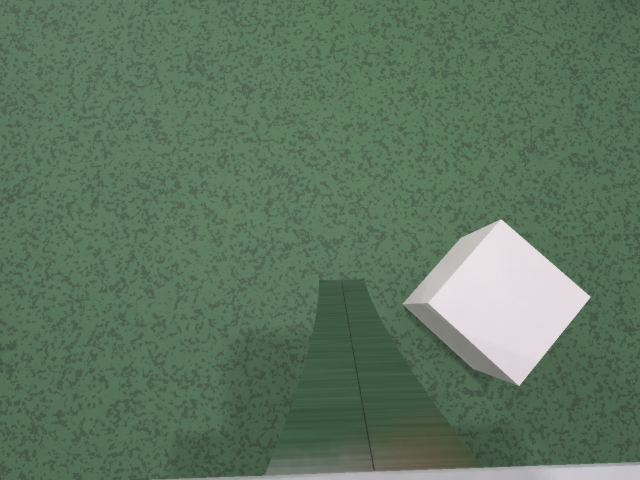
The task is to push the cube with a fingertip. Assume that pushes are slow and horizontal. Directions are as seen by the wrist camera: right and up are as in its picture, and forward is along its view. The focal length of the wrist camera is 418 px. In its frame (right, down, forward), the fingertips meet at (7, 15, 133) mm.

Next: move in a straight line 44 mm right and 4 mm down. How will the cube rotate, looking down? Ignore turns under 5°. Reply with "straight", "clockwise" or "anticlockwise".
anticlockwise

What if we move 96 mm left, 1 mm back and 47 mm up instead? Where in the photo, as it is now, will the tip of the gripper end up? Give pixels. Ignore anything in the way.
(35, 138)
